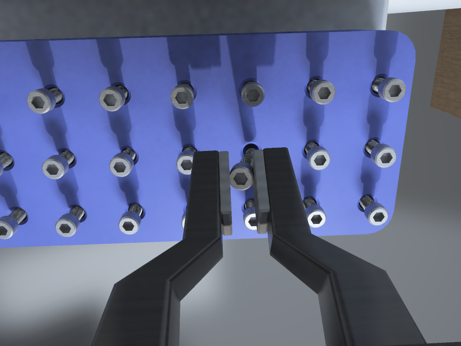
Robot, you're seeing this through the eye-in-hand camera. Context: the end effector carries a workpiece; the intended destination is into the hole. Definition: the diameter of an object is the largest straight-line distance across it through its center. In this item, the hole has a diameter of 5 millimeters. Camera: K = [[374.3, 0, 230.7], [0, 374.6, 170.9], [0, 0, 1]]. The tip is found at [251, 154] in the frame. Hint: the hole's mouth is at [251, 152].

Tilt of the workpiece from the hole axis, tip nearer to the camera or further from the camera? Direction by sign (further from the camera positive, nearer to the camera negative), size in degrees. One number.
6
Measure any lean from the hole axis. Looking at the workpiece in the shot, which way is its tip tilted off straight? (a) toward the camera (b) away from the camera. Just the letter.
b
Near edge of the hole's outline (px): [249, 144]
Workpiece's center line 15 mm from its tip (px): [245, 169]
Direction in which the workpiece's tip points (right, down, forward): [0.17, -0.30, 0.94]
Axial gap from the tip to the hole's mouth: 3 mm
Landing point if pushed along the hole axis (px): [251, 151]
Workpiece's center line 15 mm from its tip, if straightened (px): [256, 172]
